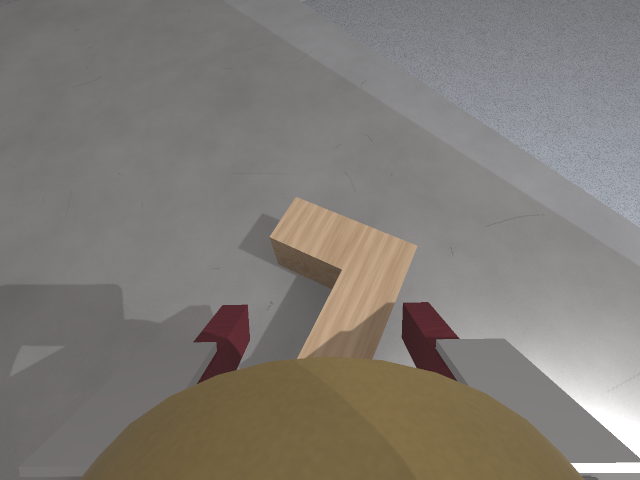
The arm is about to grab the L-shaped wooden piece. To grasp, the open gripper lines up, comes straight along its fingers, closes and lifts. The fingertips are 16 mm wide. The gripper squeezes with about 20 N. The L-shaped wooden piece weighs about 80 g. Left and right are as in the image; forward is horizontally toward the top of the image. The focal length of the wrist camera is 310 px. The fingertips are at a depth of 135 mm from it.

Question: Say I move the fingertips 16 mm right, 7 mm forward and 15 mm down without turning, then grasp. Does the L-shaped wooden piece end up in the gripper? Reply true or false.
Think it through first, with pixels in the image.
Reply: Open fingertips: (290, 313) and (425, 312)
Their height above the table: 19 mm
Way in: clear.
The fingers overlap it by 26 mm from their tips.
Width at the pads: 42 mm
Once gripped, the pads press on it head-on.
Weight: about 80 g
Center of mass: (337, 307)
The pads can hold that.
Answer: true
